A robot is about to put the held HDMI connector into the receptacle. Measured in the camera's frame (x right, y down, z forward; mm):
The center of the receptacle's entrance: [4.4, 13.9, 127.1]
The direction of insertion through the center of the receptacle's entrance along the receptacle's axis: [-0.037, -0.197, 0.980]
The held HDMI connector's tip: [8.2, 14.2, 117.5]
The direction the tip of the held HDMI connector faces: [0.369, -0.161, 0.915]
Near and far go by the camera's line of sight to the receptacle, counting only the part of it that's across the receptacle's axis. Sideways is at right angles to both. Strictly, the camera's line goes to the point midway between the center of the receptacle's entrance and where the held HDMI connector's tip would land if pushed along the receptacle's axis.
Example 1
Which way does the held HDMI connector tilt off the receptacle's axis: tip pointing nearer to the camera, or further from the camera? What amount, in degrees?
8° further

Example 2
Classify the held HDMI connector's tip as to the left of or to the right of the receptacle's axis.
Right

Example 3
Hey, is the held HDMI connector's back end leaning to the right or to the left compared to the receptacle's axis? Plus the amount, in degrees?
22° left

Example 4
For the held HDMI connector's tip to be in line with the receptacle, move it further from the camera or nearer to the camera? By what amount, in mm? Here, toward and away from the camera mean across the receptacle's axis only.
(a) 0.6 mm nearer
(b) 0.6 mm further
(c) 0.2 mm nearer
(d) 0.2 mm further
b
